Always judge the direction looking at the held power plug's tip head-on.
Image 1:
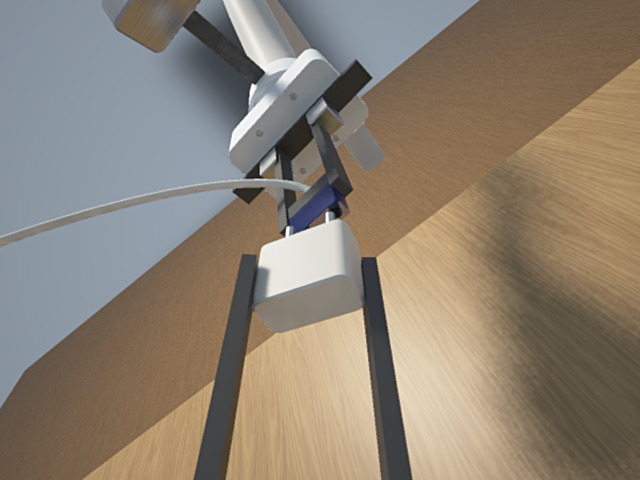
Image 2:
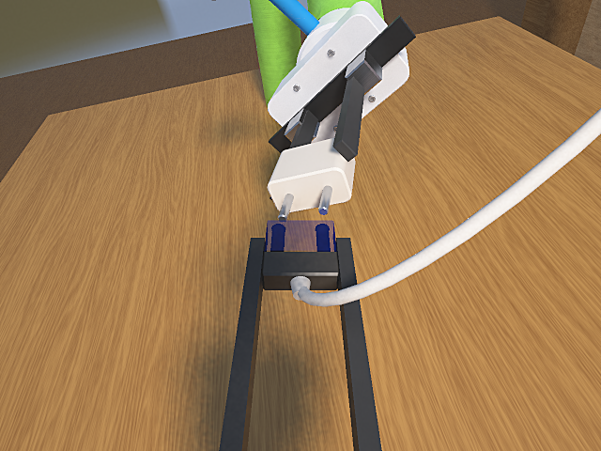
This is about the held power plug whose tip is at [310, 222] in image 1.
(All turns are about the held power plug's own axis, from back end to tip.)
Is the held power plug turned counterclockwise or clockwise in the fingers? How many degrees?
clockwise, 26°
